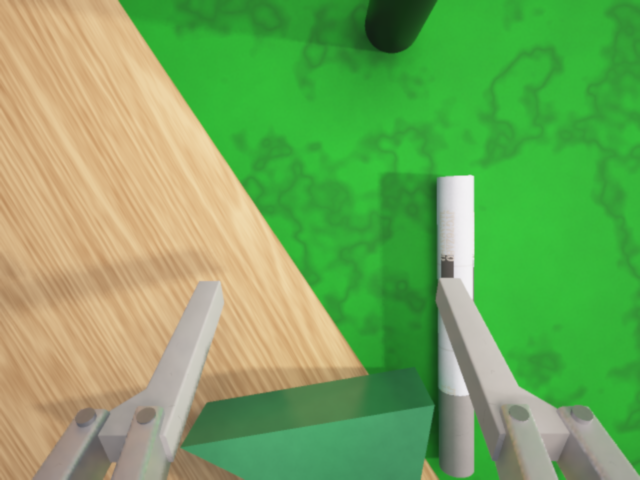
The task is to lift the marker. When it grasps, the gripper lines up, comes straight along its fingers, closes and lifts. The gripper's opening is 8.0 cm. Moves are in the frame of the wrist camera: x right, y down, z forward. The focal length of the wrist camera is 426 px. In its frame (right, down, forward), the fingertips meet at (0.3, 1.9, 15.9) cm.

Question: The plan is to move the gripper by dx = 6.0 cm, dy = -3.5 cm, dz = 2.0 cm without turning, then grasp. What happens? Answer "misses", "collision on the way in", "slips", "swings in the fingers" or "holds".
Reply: misses

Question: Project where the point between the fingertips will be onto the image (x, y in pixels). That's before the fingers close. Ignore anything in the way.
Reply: (470, 203)
